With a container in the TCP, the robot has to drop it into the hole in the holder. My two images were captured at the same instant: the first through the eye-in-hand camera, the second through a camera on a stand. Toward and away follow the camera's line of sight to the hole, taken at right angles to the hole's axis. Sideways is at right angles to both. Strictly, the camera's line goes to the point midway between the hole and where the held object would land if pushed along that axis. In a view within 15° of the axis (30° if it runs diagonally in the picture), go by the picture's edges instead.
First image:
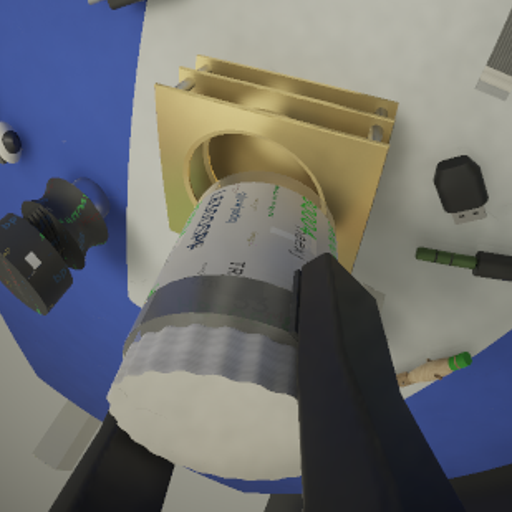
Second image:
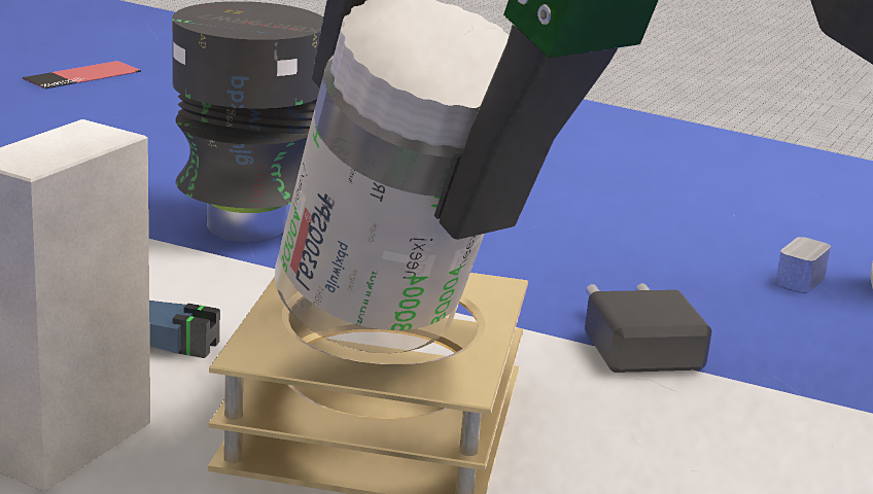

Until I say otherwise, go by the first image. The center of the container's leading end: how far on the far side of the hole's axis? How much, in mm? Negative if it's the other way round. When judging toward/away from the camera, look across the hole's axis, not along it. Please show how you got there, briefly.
The first image: leading end at (263, 233), hole at (250, 197)
The second image: leading end at (364, 293), hole at (384, 316)
Let g be the gap along the axis, d the offset away from the first image's camera, and s the offset to the right in the first image
s ≈ 11.1 mm
In the first image it looks 8.6 mm out along the axis: 0.73 g + 0.68 d - 0.03 s = 8.6
In the second image it looks -6.0 mm across the axis (right is positive): -0.87 d - 0.48 s = -6.0
Solving: g = 11.5 mm, d = 0.8 mm
Answer: 0.8
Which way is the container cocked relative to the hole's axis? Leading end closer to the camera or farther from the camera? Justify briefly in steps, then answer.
If it were straight, the container would be seen about 50° from end-on
It's seen about 34° from end-on
Its rear end leans 50 - 34 = 16° closer to the camera, so its leading end points farther from the camera
Answer: farther
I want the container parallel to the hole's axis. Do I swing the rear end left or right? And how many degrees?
left, 8 degrees
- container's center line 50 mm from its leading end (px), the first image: (242, 333)
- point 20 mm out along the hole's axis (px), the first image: (228, 232)
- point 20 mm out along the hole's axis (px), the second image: (387, 254)
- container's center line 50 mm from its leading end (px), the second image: (407, 154)
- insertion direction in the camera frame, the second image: [-0.07, 0.92, 0.39]
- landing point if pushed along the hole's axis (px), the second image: (362, 329)
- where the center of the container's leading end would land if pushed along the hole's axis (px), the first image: (274, 213)
